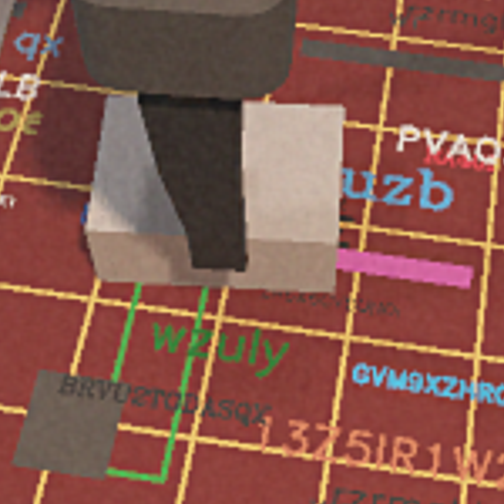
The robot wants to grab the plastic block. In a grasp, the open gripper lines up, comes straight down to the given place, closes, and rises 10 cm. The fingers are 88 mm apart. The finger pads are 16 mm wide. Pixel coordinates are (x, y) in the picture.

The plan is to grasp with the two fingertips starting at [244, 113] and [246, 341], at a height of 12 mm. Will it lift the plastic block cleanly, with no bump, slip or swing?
Yes.
